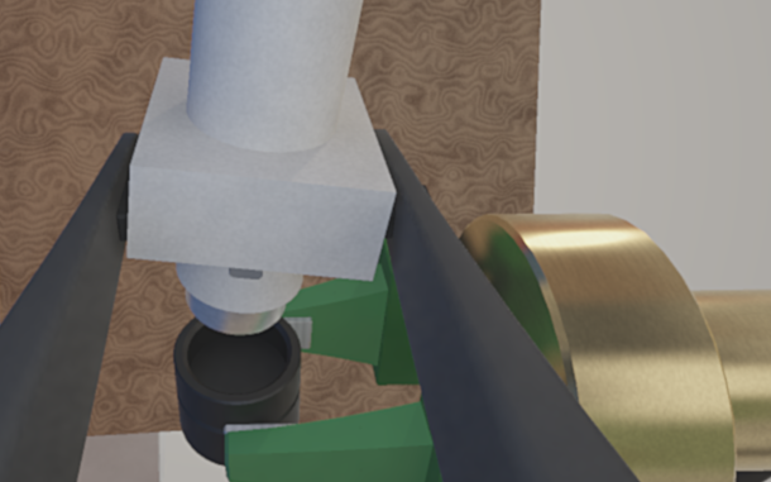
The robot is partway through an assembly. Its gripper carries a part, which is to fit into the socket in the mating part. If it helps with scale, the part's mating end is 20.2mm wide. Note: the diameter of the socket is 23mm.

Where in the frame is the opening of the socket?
x=237, y=348
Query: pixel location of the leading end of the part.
x=235, y=299
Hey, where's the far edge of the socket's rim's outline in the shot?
x=235, y=311
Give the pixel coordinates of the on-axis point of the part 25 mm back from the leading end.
x=250, y=195
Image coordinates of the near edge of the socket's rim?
x=238, y=390
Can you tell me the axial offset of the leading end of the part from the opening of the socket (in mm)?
22.6 mm
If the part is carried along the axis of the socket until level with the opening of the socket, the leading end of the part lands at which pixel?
x=238, y=375
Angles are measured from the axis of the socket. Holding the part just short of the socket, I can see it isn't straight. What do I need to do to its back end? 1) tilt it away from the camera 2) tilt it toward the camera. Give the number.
2
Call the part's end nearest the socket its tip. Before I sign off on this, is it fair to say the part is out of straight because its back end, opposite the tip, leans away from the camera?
Yes
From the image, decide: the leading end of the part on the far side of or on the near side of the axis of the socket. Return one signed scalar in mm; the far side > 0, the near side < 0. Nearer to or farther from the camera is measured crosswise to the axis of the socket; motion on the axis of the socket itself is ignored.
-7.5
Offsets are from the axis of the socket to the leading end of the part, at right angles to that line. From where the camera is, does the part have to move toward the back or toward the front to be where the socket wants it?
back
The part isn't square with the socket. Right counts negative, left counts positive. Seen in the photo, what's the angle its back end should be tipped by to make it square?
7.8°
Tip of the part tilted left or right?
Left
